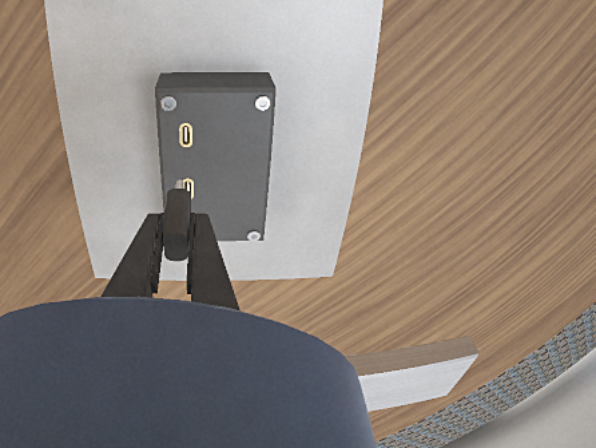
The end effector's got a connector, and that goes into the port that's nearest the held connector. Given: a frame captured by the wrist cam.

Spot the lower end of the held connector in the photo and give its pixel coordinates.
[180, 189]
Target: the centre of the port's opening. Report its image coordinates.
[185, 135]
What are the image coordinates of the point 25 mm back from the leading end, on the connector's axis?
[175, 244]
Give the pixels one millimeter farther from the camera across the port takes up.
2.2
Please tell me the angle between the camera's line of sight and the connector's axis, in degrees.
38°
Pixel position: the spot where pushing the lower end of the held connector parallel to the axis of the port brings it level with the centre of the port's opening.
[186, 135]
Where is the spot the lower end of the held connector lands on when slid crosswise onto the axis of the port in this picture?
[180, 189]
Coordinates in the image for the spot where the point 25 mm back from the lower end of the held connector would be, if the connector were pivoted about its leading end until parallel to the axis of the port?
[175, 239]
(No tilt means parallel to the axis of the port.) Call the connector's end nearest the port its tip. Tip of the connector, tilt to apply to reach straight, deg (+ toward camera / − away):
-4°
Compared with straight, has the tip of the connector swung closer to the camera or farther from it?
closer
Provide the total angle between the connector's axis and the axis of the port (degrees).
4°
